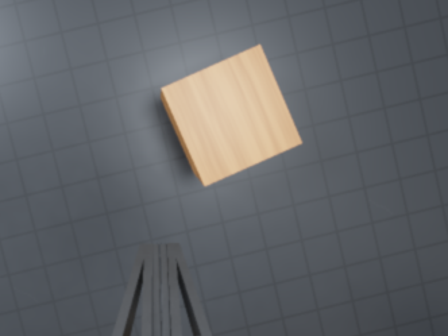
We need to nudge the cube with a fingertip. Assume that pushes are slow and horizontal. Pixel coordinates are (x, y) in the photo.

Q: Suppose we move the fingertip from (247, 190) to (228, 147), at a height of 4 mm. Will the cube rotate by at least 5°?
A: No
